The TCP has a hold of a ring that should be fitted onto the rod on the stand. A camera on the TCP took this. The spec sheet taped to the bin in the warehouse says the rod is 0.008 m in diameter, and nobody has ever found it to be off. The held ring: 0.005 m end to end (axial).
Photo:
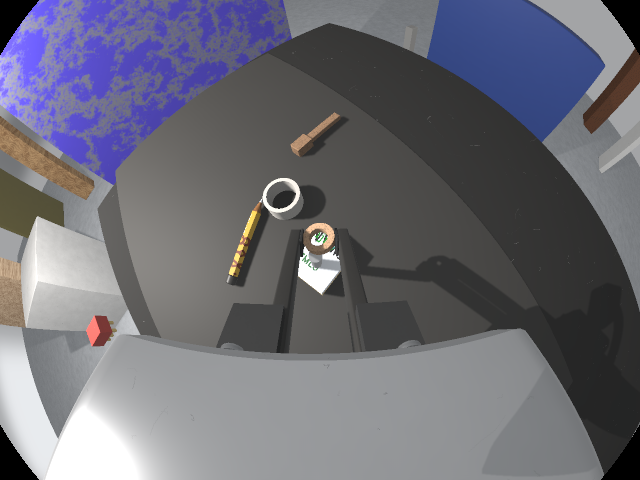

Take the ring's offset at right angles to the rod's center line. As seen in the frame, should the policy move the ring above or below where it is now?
Below
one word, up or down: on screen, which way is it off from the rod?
up
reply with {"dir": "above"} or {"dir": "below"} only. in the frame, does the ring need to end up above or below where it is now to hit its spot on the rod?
{"dir": "below"}
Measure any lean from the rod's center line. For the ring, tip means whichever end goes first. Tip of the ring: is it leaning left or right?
Right.
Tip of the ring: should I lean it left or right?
Left.
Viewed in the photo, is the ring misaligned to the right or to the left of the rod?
Right
